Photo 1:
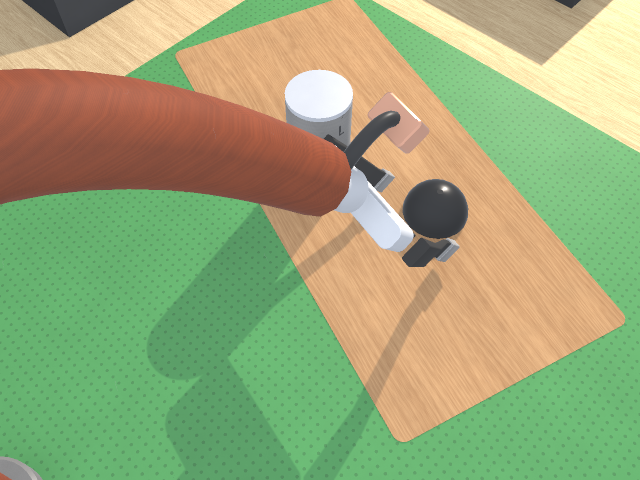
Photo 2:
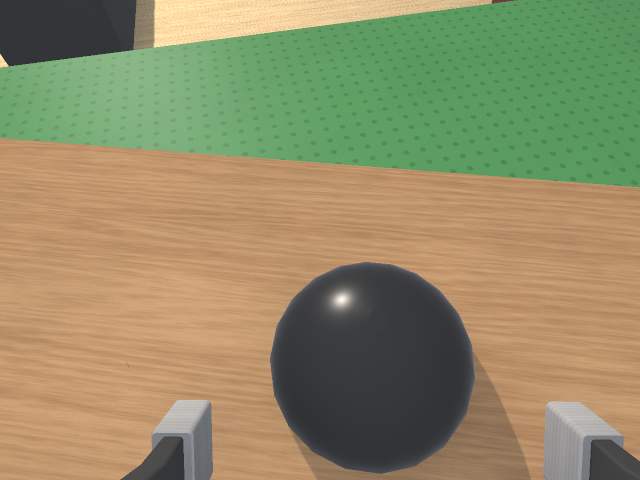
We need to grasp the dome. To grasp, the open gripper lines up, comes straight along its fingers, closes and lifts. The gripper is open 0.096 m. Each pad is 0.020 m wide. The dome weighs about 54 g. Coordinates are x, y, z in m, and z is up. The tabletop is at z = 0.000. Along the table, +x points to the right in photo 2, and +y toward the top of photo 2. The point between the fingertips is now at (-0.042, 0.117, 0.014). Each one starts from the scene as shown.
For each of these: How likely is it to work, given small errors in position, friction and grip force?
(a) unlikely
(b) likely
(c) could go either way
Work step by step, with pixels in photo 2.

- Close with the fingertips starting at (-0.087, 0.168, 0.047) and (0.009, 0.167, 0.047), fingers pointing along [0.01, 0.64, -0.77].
Open fingertips: (223, 232) and (548, 231)
Their height above the table: 0.047 m
Way in: clear.
Between the pads: nothing. They close 0.009 m to the side of it.
Answer: a

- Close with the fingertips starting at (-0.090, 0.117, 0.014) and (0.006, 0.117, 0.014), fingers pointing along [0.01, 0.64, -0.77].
Open fingertips: (212, 437) and (543, 439)
Their height above the table: 0.014 m
Way in: clear.
The fingers overlap it by 0.006 m from their tips.
They meet a corner or a slope.
That's too steep for friction to hold.
Answer: a
